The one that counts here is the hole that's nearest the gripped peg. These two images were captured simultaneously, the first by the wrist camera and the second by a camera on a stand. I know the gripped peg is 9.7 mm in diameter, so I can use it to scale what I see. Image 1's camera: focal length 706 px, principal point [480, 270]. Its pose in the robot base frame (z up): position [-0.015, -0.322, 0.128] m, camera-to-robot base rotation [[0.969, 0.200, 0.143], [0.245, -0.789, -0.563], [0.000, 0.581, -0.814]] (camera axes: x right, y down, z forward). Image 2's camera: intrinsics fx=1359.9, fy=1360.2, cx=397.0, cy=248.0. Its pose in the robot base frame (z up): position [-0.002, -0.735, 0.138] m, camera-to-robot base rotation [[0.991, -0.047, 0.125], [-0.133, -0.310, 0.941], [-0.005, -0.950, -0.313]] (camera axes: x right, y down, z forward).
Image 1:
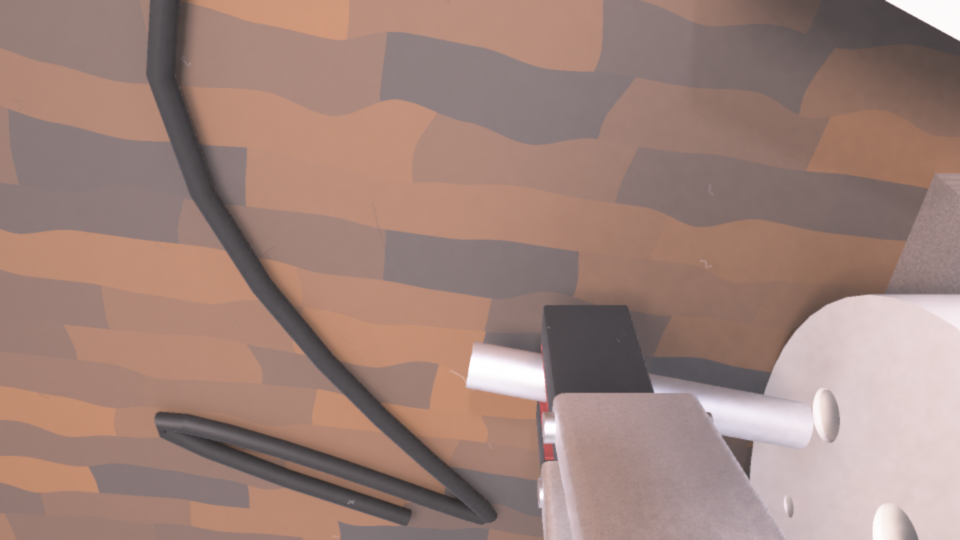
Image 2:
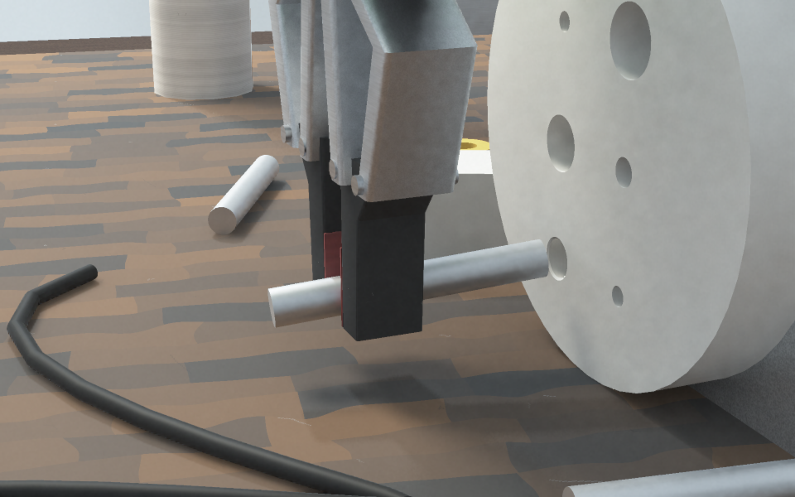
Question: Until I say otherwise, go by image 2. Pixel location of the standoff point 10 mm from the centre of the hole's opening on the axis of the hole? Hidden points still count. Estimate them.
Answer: [521, 263]
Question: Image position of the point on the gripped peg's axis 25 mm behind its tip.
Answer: [448, 275]
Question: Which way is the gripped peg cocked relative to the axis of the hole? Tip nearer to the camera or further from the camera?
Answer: Nearer
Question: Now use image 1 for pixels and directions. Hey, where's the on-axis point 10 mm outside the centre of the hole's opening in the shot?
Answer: [777, 415]
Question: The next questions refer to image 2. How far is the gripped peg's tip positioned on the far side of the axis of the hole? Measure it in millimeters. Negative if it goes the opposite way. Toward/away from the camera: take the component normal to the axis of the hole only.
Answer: -2.1
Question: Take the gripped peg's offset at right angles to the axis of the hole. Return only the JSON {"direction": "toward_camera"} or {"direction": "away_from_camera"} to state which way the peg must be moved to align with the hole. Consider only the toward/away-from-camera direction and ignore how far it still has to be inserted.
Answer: {"direction": "away_from_camera"}
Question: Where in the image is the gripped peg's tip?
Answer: [542, 258]
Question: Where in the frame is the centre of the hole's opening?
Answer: [556, 258]
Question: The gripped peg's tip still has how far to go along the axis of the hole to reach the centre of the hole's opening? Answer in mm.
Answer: 5.2 mm
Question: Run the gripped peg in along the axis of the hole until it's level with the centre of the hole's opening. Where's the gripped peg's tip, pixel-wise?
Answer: [560, 255]
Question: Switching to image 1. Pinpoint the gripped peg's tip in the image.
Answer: [801, 425]
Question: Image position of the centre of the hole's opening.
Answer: [825, 415]
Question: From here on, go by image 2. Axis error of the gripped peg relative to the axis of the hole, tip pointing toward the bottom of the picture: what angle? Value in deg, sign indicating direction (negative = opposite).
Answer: -2
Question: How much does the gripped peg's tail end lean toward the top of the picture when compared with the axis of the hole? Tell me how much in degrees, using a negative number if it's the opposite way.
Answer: -2
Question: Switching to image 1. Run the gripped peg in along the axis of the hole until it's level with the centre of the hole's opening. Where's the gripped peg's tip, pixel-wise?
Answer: [826, 425]
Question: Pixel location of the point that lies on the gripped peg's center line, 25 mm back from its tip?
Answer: [683, 403]
